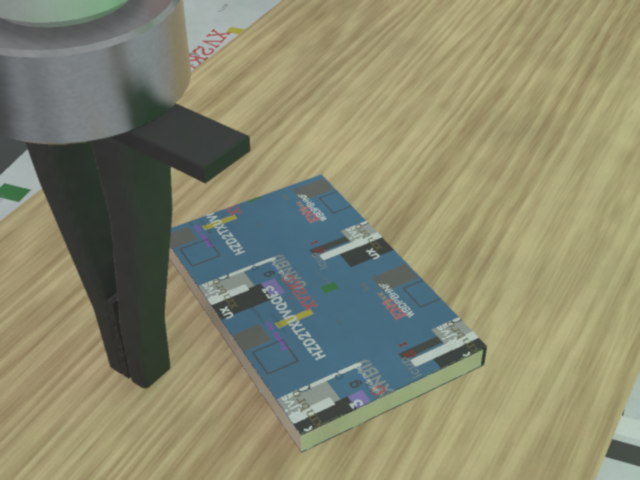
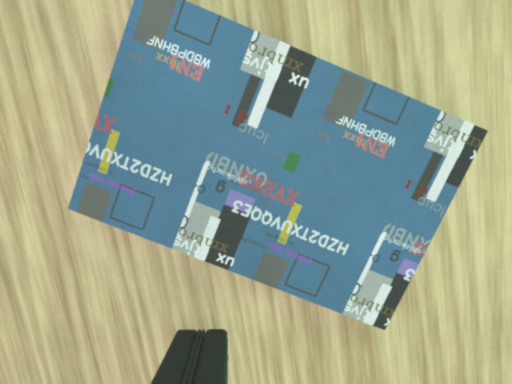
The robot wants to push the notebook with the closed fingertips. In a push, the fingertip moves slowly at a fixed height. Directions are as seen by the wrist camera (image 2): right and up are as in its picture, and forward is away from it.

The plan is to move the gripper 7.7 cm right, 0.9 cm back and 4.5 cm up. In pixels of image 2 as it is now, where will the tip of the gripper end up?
[401, 236]

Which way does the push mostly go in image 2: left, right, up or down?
right

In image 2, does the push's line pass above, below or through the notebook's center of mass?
Below it

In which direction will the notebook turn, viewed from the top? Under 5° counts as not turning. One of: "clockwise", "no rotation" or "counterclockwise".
counterclockwise

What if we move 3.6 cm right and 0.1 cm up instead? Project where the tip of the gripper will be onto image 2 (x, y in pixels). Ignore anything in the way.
[291, 344]
